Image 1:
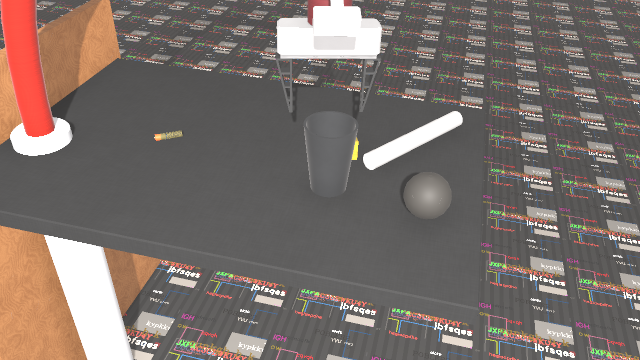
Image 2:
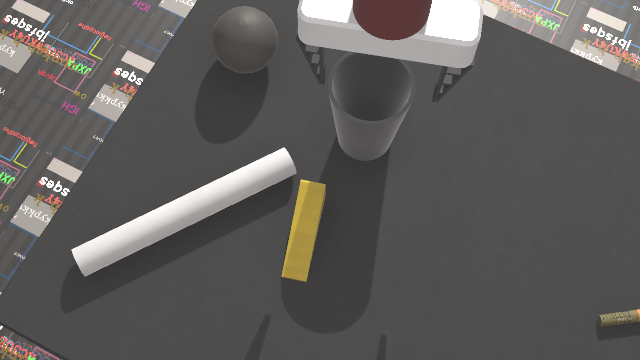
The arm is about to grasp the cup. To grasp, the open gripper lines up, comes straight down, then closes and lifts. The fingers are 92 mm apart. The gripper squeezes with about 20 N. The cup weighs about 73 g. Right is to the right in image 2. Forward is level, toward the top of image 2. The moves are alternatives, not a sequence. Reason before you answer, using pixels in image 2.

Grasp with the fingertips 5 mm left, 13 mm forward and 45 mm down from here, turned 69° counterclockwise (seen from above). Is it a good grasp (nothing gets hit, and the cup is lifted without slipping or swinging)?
Open fingertips: (343, 140) and (393, 61)
Their height above the table: 76 mm
Way in: clear.
The fingers overlap it by 31 mm from their tips.
Width at the pads: 75 mm
Once gripped, the pads press on it about 5° from head-on.
Weight: about 73 g
Center of mass: (367, 112), 2 mm horizontally from the middle of where it's gripped
The pads can hold that.
Answer: Yes

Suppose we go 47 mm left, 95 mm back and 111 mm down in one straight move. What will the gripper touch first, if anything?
Path of the gripper's tip: (378, 90) to (321, 237)
Height above the table: 121 mm to 9 mm
Nothing is in the way.
Answer: Nothing

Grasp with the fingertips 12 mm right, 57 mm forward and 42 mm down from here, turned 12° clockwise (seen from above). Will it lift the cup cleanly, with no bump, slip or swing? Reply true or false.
Open fingertips: (339, 39) and (433, 73)
Their height above the table: 79 mm
Way in: clear.
Between the pads: nothing. They close 7 mm to the side of it.
Answer: false

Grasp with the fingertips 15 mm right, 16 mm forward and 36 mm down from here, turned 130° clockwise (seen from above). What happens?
Open fingertips: (353, 123) and (429, 64)
Their height above the table: 85 mm
Way in: a finger hits the cup at (353, 116).
Answer: A finger hits the cup on the way in.

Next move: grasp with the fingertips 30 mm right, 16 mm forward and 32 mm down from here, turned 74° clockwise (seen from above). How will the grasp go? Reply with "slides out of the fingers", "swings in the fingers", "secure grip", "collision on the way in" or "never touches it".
Open fingertips: (401, 46) and (416, 138)
Their height above the table: 89 mm
Way in: clear.
The fingers overlap it by 18 mm from their tips.
They meet a corner or a slope.
That's too steep for friction to hold.
Answer: slides out of the fingers
